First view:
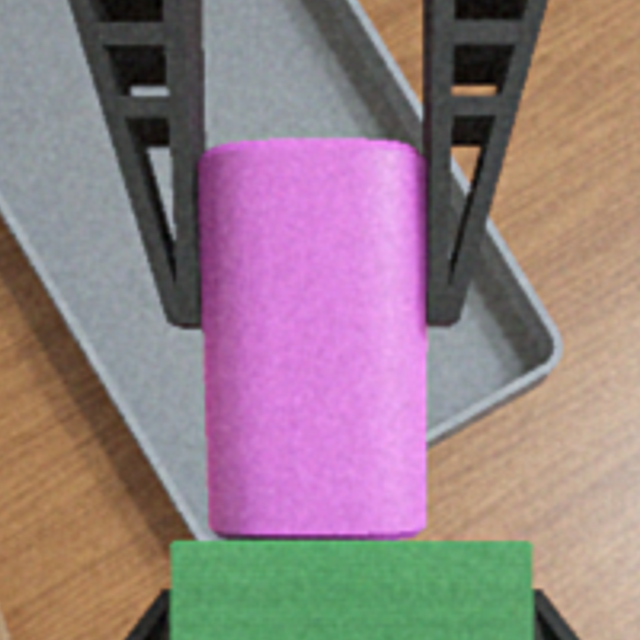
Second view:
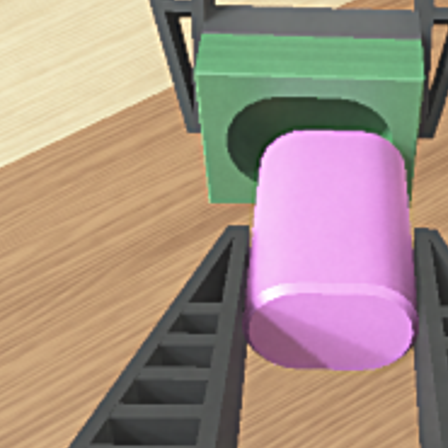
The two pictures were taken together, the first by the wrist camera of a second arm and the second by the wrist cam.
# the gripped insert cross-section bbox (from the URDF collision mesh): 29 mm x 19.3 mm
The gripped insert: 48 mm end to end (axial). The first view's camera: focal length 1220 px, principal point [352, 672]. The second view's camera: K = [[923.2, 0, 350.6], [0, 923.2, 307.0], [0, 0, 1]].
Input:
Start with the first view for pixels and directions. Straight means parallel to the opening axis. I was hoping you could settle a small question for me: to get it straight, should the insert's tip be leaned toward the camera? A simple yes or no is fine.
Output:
Yes
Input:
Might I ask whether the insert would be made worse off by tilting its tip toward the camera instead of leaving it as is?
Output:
No
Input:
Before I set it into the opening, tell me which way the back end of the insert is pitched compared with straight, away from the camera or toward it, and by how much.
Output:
Toward the camera by 8°
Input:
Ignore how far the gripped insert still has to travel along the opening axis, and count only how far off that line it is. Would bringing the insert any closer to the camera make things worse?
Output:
No
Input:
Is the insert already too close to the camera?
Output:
No
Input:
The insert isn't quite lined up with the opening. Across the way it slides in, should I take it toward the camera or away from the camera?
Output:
toward
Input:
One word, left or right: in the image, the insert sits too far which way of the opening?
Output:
left
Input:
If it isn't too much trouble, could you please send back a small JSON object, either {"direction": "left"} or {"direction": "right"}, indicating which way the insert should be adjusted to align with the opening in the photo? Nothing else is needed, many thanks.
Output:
{"direction": "right"}
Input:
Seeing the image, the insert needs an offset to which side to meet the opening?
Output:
The right
